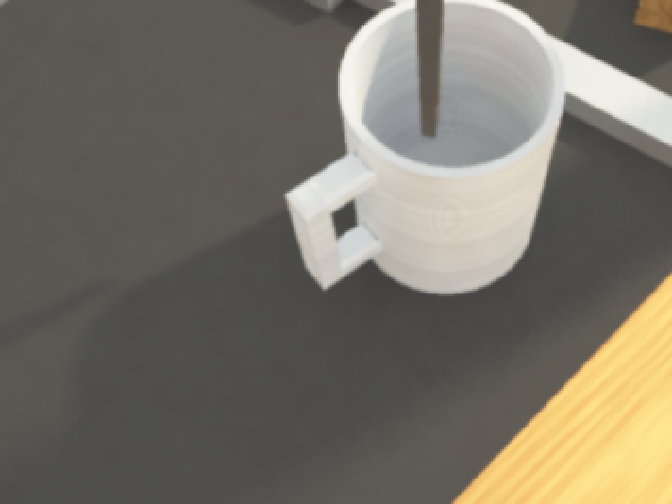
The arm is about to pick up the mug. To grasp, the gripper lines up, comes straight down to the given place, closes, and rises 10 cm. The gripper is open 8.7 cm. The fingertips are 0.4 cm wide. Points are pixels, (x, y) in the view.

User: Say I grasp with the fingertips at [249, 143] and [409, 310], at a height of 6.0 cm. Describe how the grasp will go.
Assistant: It's held firmly, and lifts cleanly.
